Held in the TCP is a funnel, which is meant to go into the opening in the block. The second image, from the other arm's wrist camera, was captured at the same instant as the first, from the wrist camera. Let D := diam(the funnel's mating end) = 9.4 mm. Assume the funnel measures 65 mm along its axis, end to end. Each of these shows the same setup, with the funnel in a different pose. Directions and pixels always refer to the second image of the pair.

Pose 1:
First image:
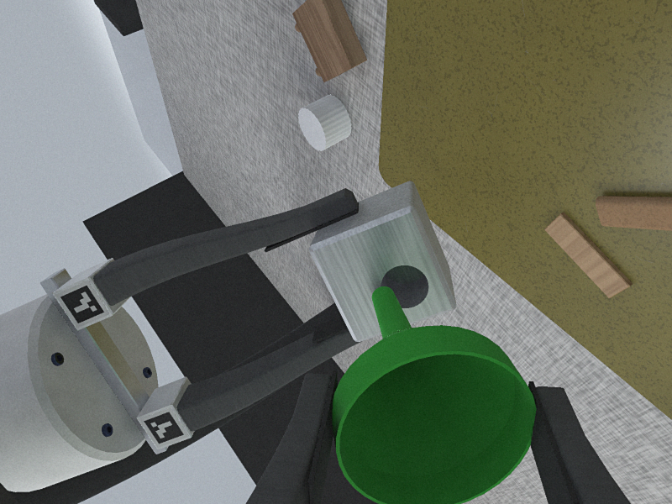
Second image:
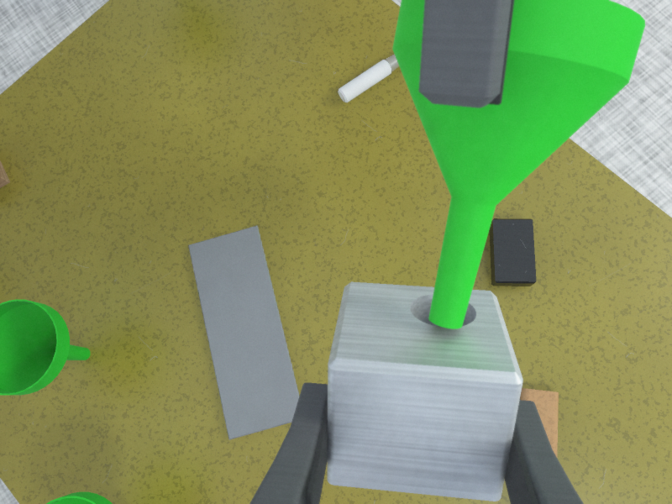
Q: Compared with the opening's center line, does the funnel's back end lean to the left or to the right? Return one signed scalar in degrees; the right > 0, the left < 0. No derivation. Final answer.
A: 6

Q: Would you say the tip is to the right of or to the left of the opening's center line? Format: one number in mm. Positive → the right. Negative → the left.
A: 1

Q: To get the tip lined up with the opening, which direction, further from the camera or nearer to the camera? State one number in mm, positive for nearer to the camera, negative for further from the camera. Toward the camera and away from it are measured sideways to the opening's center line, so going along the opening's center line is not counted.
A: -8

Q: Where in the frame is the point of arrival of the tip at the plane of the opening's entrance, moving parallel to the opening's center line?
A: x=444, y=327

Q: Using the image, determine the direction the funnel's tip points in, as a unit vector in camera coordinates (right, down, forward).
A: [-0.17, 0.96, 0.24]

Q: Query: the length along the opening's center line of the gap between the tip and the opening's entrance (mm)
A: 1 mm

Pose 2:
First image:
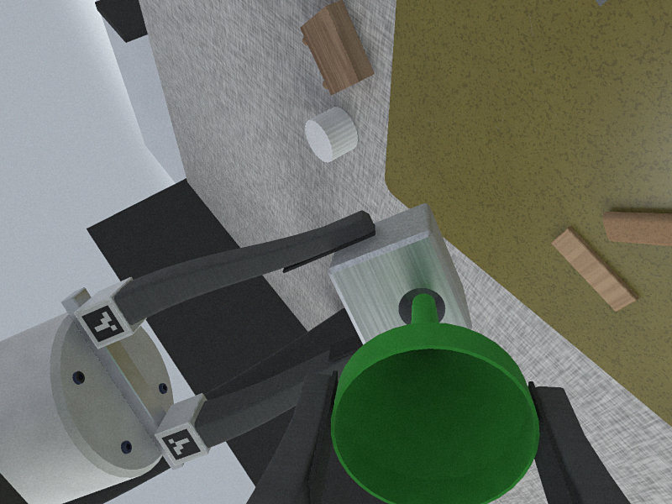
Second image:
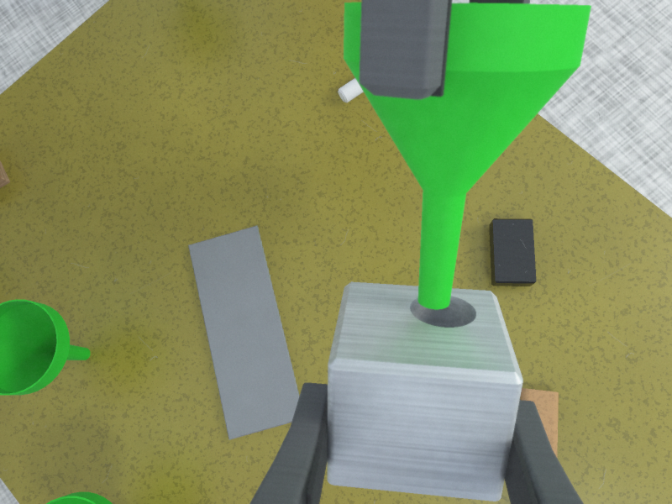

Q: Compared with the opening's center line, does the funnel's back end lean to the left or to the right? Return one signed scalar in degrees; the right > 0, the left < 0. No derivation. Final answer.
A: 0

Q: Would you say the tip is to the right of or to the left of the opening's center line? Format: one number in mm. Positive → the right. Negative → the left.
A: -2

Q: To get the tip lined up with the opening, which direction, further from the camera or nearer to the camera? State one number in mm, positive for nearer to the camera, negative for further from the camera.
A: 1

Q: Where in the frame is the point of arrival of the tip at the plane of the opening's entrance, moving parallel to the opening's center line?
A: x=433, y=306

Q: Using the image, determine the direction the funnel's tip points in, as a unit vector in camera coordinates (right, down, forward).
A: [-0.01, 0.91, 0.41]

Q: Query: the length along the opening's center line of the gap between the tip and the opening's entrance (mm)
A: 1 mm

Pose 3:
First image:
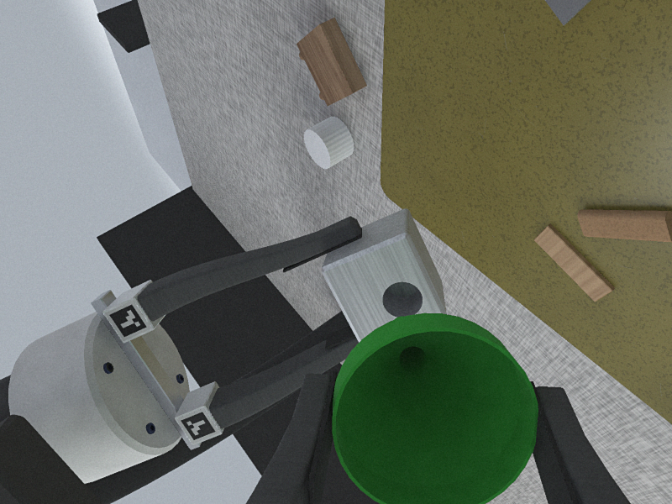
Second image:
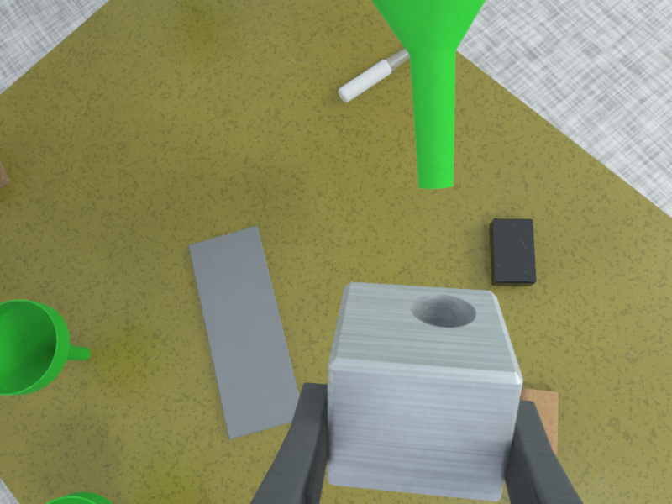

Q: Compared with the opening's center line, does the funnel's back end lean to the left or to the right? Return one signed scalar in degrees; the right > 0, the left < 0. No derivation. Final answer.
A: -7

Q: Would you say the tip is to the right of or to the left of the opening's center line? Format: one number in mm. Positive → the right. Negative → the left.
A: -4

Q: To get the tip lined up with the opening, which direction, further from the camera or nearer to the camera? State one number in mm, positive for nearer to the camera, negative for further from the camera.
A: 1

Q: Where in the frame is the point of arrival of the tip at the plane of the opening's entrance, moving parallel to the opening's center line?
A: x=424, y=304

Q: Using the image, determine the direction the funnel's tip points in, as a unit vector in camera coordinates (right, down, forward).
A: [0.07, 0.97, 0.23]

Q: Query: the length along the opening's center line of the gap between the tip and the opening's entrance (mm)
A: 30 mm

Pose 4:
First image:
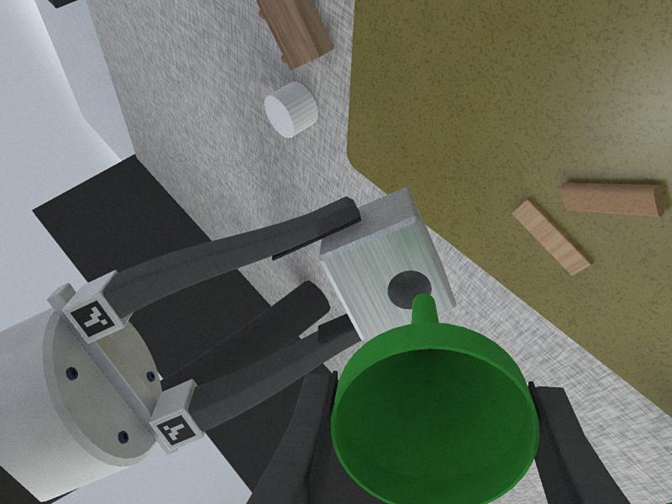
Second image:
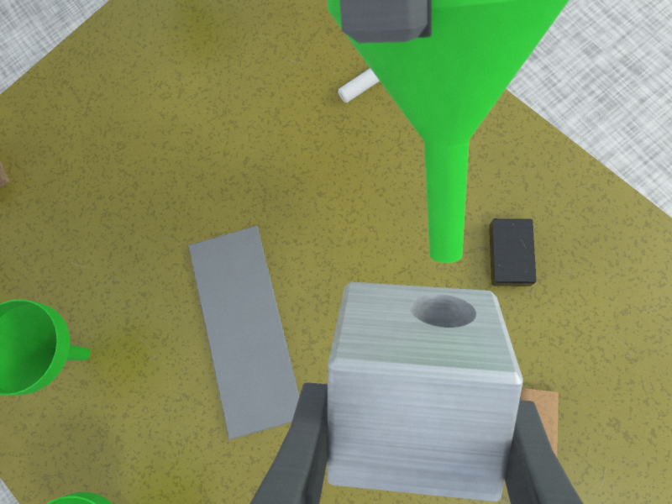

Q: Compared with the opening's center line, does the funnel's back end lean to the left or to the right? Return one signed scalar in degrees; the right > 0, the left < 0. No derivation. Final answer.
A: -5

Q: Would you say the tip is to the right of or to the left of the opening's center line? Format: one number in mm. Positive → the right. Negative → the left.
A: -1

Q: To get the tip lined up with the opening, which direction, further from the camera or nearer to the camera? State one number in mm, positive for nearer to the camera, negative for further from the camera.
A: 4

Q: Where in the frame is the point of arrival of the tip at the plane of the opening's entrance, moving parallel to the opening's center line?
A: x=440, y=302

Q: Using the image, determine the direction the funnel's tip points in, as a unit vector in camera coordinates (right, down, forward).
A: [0.09, 0.89, 0.46]

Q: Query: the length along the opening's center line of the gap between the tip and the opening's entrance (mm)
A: 13 mm

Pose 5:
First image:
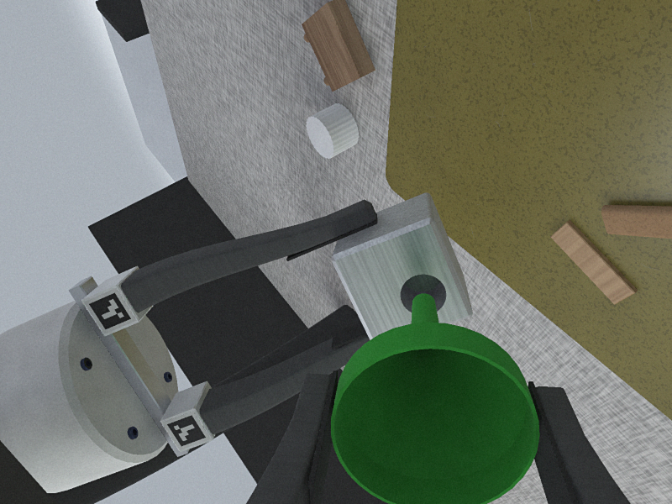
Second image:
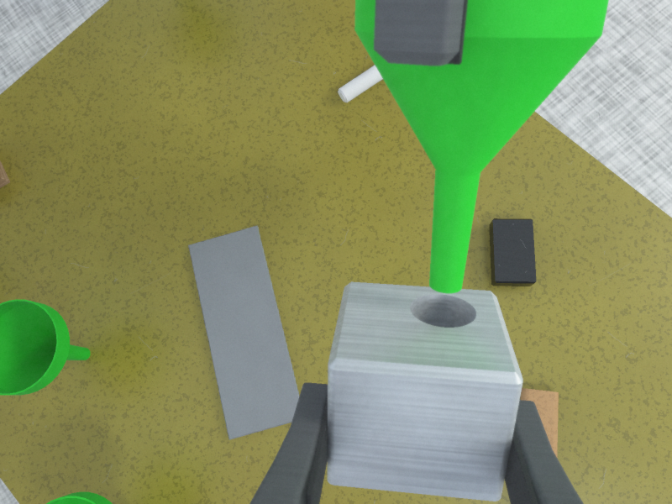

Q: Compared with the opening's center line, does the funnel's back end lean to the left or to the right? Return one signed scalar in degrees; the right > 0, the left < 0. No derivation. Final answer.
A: 0

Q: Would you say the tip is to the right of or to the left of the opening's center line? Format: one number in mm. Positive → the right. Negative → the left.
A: 0

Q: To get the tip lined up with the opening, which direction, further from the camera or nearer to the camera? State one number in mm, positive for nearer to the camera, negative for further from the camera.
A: 0

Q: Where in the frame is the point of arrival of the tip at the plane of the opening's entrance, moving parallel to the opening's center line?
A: x=442, y=310

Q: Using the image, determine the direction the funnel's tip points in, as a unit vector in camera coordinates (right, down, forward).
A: [-0.01, 0.91, 0.41]

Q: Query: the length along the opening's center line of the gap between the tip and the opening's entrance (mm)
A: 7 mm

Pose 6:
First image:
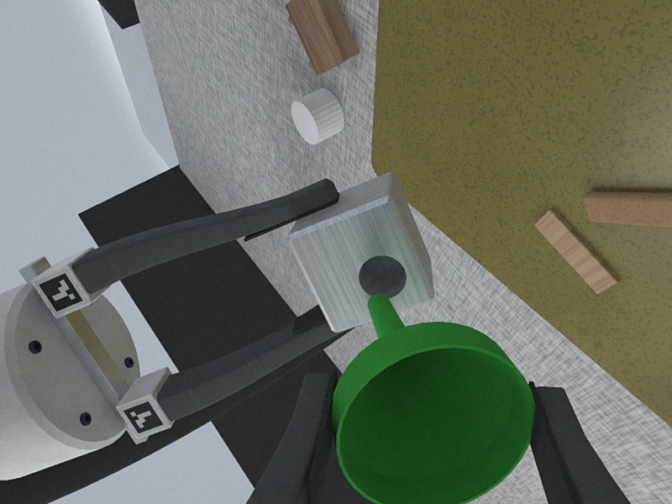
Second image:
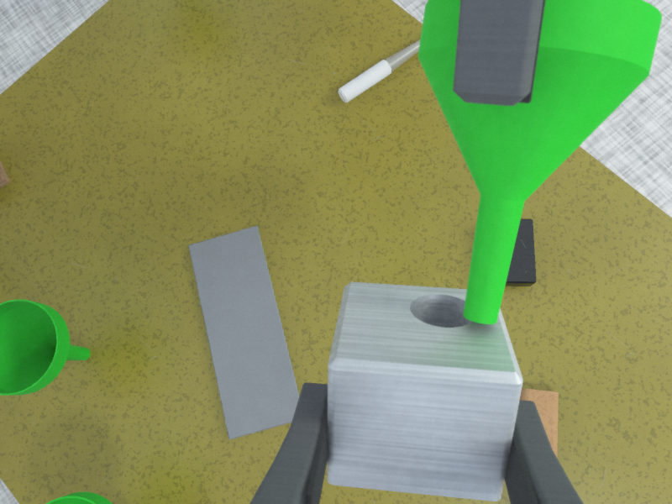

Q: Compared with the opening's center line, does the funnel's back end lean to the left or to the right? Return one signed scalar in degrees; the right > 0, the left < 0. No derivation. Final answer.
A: 3

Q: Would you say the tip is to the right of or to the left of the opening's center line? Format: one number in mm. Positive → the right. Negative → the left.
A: 9

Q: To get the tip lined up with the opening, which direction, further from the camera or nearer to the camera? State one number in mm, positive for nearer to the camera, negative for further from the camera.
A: -3

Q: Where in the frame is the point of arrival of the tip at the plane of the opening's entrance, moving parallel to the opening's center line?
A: x=479, y=322

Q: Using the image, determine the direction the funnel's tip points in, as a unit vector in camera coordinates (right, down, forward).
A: [-0.13, 0.97, 0.20]

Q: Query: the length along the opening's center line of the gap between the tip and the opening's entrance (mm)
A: 1 mm
